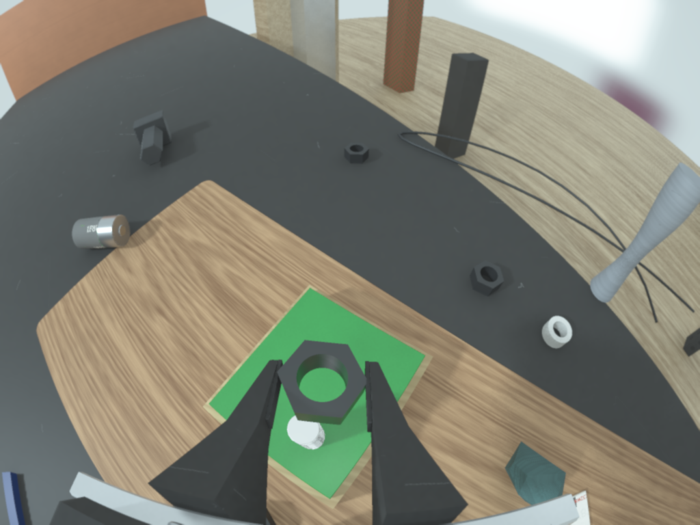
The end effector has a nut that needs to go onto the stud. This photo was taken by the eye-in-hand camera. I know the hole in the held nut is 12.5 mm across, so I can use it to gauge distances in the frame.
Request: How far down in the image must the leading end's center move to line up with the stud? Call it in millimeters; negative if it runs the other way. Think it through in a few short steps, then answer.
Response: Leading end at [322, 389], stud at [303, 428]
Gap along the axis ≈ 30.8 mm
Pushed straight on, it lands at [328, 409]
Its miss has a component of 19.8 px up in the image
Scale that way ≈ 2.68 px/mm
Offset = 19.8 / 2.68 = 7.4 mm
=> +7.4
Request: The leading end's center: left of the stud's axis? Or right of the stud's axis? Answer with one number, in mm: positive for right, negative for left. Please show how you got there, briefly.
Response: Leading end at [322, 389], stud at [303, 428]
Gap along the axis ≈ 30.8 mm
Pushed straight on, it lands at [328, 409]
Its miss has a component of 24.6 px right
Scale that way ≈ 2.81 px/mm
Offset = 24.6 / 2.81 = 8.8 mm
=> +8.8
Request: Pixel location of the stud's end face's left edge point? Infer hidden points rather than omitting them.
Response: [287, 427]
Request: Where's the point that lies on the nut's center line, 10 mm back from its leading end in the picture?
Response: [322, 377]
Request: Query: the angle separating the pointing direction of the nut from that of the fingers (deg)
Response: 68
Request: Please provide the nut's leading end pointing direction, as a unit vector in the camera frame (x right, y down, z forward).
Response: [-0.07, 0.64, 0.76]
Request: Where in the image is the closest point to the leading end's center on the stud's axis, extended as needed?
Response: [288, 413]
